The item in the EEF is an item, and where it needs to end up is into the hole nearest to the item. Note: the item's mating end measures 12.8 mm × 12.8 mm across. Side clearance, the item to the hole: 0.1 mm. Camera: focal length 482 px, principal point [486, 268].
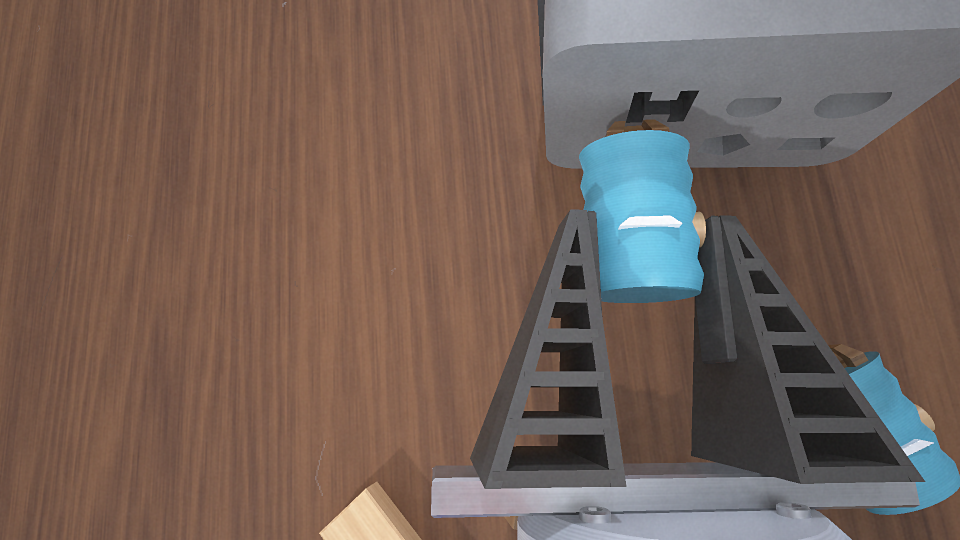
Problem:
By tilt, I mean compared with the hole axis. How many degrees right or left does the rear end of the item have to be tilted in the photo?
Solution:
3.6° left.
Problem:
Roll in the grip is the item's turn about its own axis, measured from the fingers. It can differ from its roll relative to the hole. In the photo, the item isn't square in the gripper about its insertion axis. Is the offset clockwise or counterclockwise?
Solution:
Counterclockwise
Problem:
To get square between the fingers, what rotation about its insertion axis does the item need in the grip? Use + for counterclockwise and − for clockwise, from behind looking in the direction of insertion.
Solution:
-11.9°
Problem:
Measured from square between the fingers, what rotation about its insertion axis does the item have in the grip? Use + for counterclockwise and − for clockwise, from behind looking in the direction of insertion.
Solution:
11.9°
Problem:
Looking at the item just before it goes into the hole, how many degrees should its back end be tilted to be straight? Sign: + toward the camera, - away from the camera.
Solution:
-2.1°
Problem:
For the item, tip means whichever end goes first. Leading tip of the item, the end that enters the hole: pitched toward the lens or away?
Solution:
Away
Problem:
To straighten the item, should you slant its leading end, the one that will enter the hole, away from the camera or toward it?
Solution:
toward
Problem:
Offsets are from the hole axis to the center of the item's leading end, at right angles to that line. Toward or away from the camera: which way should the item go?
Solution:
Toward the camera
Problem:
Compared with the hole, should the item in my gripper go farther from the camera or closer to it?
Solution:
It should go closer to the camera.
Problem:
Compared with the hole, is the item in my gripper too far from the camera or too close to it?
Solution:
It's too far from the camera.
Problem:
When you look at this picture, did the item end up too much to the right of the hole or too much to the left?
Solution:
left
